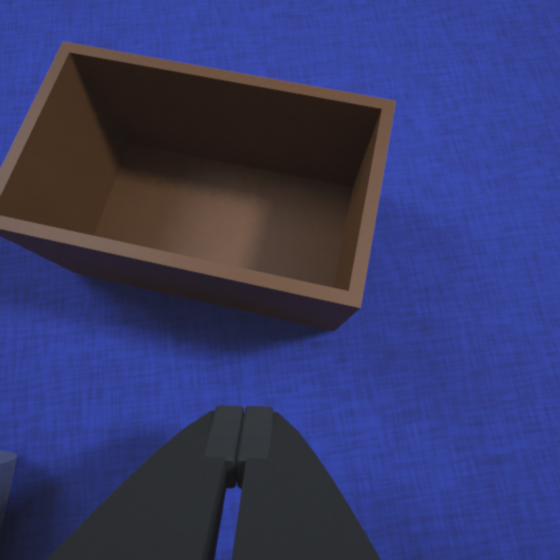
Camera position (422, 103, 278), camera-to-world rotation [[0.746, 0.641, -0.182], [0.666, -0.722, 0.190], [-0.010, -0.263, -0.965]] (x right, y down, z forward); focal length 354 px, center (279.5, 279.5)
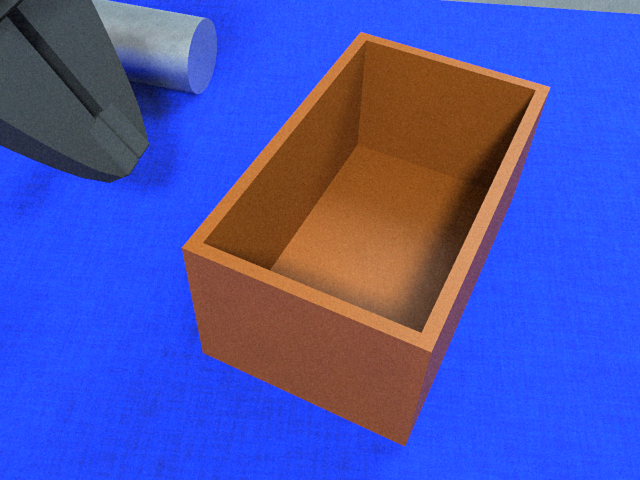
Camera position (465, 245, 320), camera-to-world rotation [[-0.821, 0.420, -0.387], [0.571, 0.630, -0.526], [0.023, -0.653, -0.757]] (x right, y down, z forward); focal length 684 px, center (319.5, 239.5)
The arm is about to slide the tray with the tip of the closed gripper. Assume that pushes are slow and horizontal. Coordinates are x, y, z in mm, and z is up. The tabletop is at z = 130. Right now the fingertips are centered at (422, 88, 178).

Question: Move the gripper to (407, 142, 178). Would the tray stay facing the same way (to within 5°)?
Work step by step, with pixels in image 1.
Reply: The push goes from (244, 418) to (331, 242).
In image 1, it goes mostly up.
The center of mass is at (213, 206). Projected to the push's height, it's at (197, 167).
The push's line passes right of the center of mass.
Pushing up, right of the center of mass, turns it counterclockwise.
Answer: No
